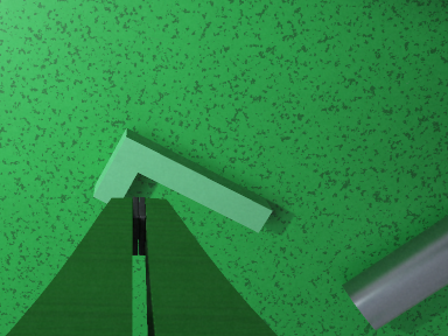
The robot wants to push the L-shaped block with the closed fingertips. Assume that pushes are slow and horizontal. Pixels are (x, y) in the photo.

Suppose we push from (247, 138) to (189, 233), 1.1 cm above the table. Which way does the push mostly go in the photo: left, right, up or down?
down

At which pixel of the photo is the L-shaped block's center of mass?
(175, 179)

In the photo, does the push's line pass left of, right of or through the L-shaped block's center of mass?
Right of it

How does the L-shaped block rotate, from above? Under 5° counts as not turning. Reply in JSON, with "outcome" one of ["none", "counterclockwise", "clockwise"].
{"outcome": "clockwise"}
